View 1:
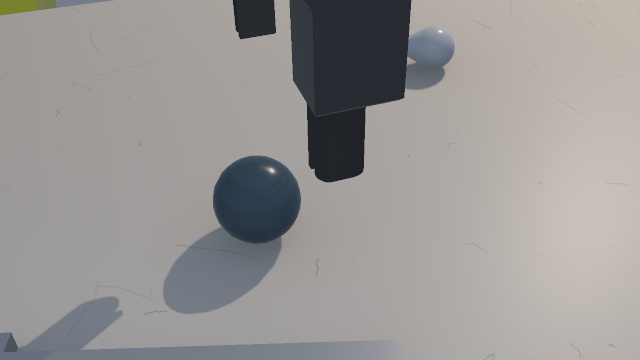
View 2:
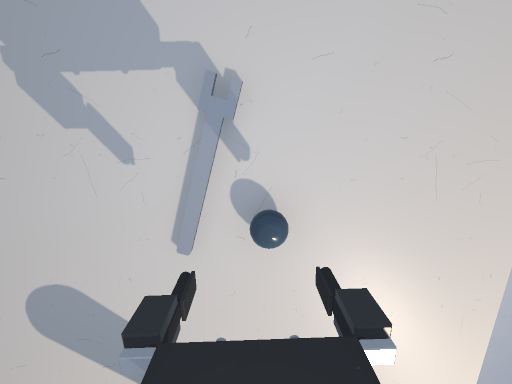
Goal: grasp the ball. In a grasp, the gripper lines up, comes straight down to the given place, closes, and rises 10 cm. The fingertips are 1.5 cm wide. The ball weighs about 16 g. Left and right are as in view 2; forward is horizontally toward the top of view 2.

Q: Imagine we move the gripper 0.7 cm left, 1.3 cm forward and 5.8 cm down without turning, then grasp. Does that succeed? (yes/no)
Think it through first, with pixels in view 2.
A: Open fingertips: (200, 230) and (293, 227)
Their height above the table: 1.9 cm
Way in: clear.
The fingers overlap it by 1.8 cm from their tips.
Width at the pads: 3.6 cm
Once gripped, the pads press on it head-on.
Weight: about 16 g
Center of mass: (269, 228), 0.1 cm horizontally from the middle of where it's gripped
The pads can hold that.
Answer: yes

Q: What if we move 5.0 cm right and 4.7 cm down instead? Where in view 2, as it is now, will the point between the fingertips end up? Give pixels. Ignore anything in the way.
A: (309, 246)

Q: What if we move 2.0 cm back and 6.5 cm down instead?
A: (254, 257)
